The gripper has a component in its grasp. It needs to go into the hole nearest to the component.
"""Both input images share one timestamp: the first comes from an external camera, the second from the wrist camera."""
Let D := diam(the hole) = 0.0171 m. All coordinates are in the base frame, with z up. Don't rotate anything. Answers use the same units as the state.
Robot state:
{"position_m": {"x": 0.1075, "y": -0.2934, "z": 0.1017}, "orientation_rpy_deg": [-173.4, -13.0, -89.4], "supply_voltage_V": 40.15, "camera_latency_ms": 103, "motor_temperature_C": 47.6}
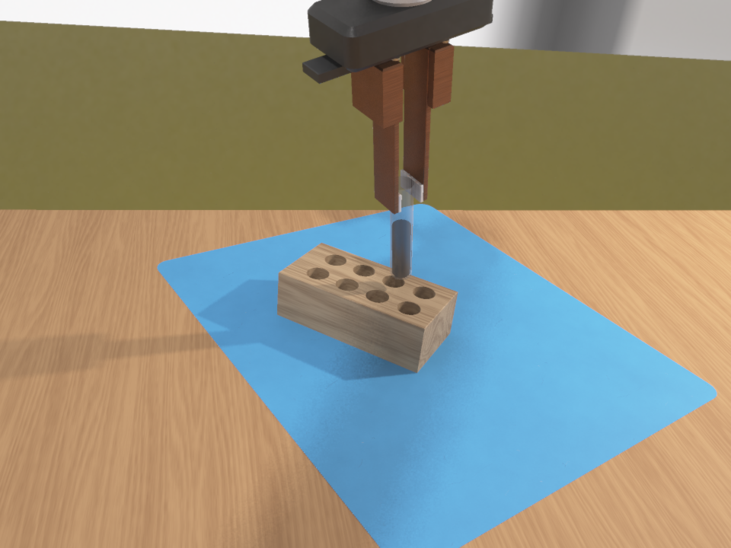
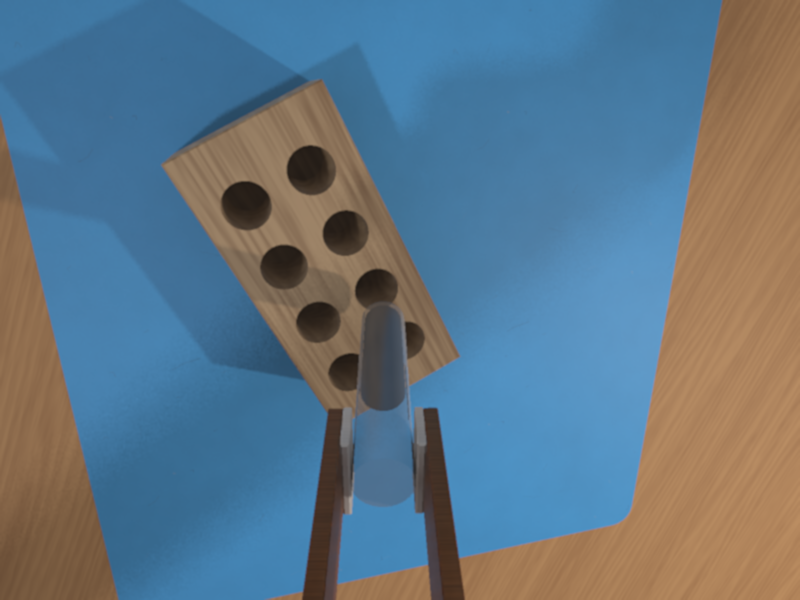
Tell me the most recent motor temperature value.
47.6 C
